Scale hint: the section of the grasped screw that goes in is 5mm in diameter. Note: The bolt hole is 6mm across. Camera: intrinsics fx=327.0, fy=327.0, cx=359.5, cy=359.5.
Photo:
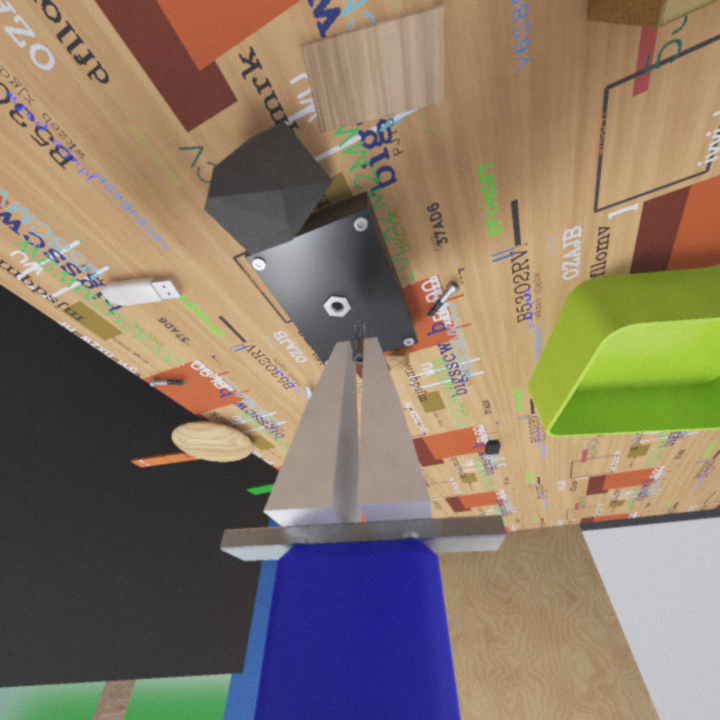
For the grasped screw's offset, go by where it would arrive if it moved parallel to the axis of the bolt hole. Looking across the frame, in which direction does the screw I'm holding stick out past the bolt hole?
To the right.
